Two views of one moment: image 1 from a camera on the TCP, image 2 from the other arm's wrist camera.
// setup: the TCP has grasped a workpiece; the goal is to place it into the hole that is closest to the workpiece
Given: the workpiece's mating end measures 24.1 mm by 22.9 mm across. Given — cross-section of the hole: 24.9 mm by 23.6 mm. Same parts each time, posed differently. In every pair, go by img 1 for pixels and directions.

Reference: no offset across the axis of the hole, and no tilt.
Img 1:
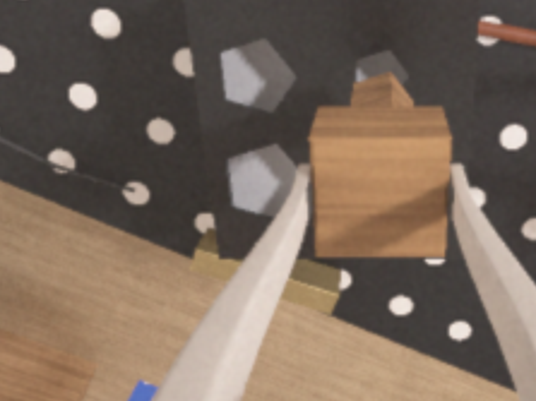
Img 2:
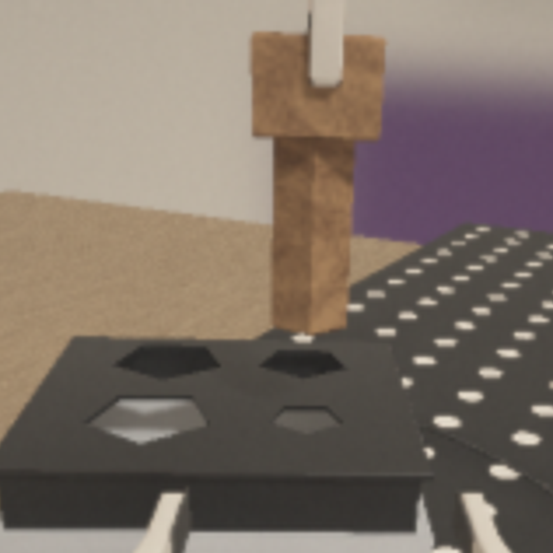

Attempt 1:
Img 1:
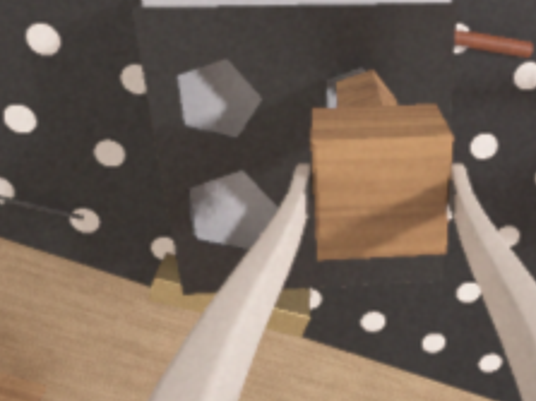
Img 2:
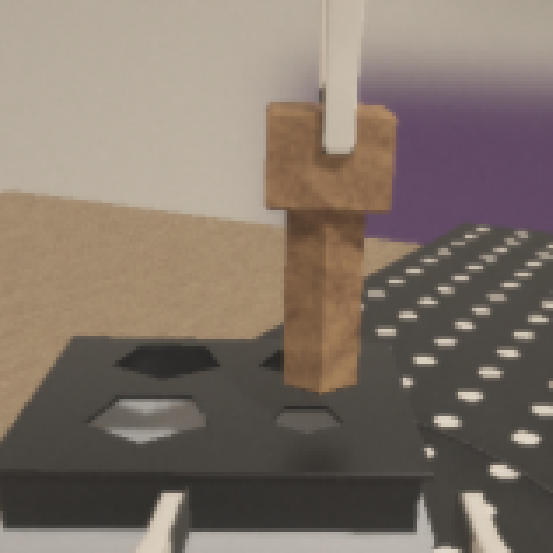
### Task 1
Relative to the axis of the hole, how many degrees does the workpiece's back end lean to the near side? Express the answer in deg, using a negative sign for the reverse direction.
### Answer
0

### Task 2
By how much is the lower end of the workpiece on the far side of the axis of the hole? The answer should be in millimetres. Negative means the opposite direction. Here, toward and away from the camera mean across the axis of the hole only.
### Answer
-3.3

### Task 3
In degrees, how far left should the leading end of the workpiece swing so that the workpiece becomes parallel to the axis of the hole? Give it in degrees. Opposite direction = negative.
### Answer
0

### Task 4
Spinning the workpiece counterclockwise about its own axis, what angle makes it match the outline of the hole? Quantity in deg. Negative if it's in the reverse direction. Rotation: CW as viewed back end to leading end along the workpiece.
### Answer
0

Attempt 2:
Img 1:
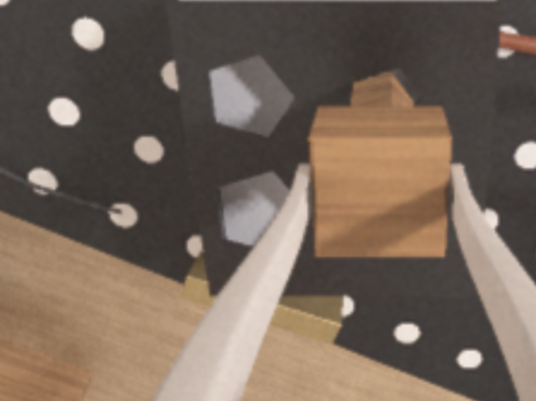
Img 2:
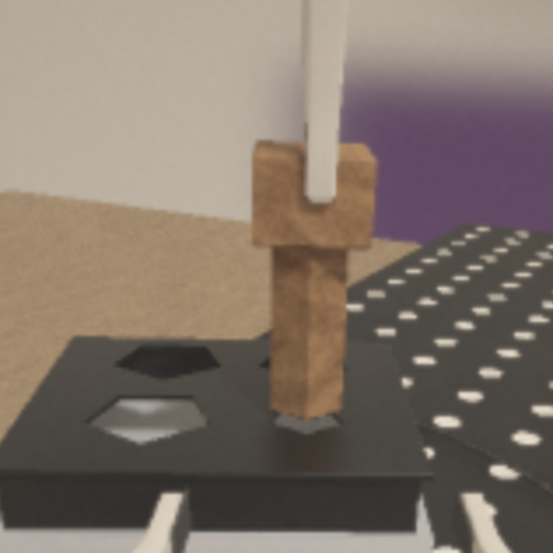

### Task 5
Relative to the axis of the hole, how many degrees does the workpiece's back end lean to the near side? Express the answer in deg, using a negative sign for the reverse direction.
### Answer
0

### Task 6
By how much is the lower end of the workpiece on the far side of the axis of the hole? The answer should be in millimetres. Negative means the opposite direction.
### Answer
0.1

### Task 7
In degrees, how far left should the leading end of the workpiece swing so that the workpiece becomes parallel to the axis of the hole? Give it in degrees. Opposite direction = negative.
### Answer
0

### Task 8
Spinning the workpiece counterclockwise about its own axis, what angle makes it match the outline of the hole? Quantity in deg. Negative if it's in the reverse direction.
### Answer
0

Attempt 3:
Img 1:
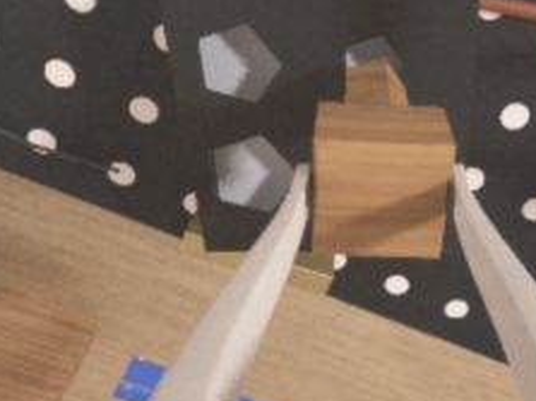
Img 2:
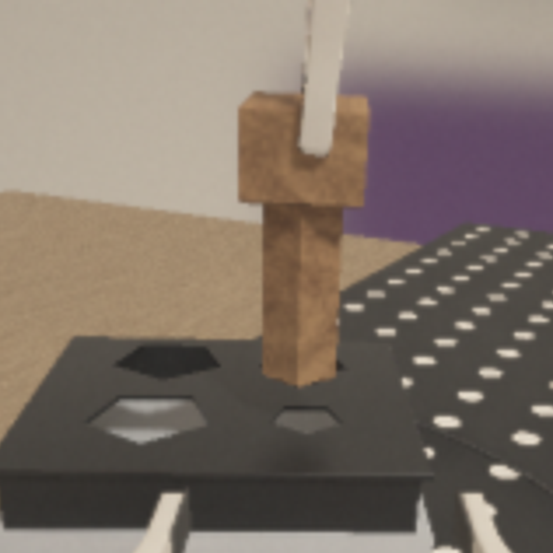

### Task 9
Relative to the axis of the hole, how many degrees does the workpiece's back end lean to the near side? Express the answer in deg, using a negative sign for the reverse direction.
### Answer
0

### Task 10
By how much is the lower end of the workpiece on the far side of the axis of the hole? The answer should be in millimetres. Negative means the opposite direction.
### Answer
2.7

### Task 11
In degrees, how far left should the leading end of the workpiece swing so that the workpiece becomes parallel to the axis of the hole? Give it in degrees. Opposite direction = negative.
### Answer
-2

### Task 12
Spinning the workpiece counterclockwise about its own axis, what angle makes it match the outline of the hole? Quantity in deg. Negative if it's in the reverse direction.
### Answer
4
